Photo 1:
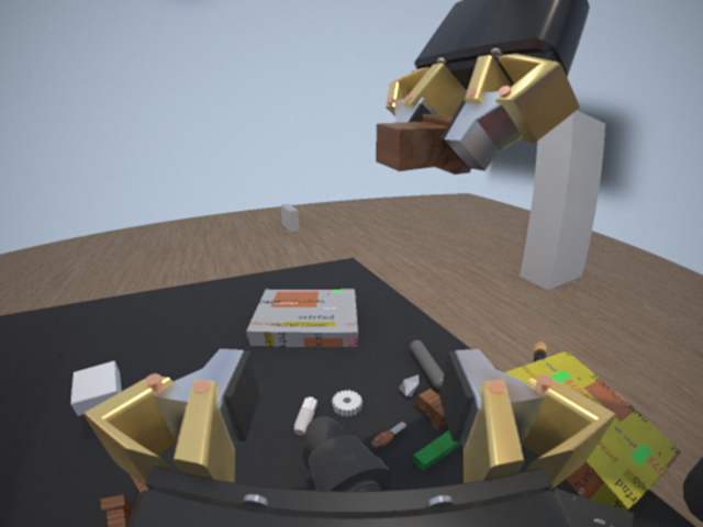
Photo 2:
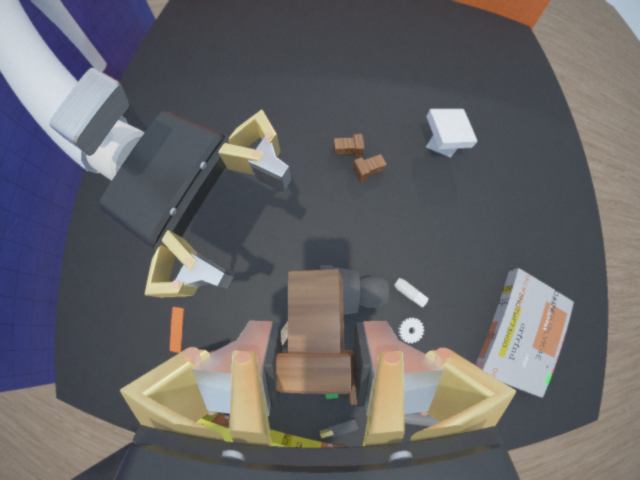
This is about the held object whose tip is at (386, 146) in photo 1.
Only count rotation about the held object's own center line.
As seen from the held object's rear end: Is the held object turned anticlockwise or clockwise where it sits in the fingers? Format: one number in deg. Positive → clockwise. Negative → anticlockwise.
-9
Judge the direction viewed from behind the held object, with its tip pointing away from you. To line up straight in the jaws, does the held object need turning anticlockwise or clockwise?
Clockwise
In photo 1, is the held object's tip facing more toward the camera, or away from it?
Toward
